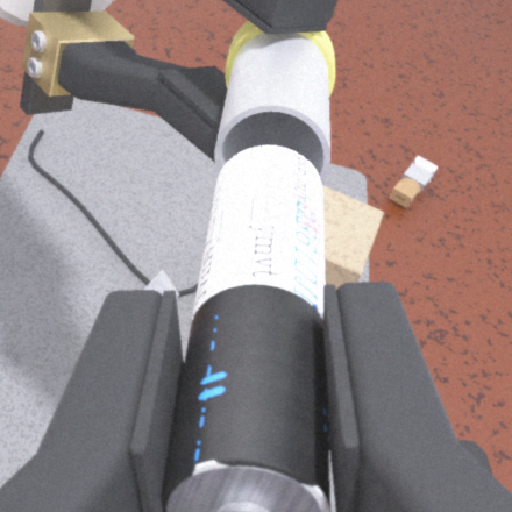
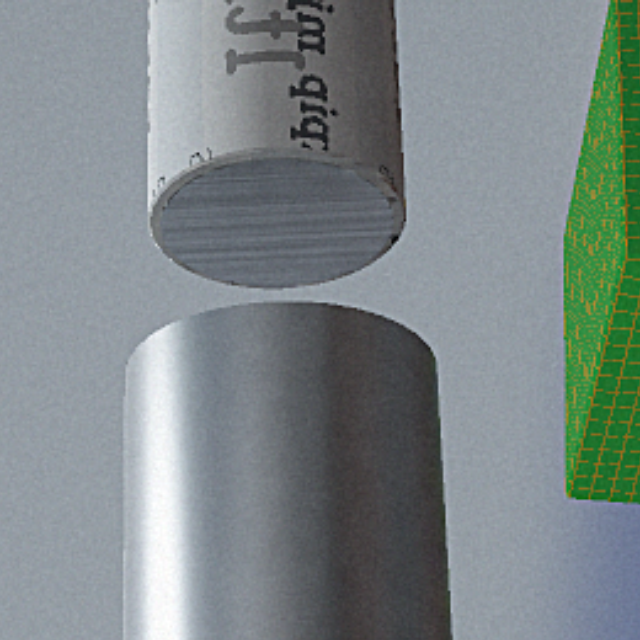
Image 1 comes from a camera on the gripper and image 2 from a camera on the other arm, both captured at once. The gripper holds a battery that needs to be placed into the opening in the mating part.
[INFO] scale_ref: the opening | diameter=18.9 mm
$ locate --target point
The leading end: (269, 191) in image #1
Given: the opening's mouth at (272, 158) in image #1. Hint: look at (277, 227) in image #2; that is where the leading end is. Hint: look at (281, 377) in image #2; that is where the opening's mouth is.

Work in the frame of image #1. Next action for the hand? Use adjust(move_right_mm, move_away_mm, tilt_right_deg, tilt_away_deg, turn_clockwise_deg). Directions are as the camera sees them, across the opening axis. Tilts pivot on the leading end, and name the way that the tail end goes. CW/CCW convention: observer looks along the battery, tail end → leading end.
adjust(0.0, 0.1, 0, 0, 0)
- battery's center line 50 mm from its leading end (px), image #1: (252, 411)
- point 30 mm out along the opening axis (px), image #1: (263, 255)
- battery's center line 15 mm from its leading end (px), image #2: (272, 49)
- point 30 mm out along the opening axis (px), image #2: (272, 10)
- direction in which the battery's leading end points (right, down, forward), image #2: [0.02, 0.95, -0.32]
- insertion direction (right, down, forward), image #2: [0.02, 0.95, -0.31]
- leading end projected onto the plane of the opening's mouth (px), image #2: (280, 377)
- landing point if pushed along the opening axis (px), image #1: (272, 158)
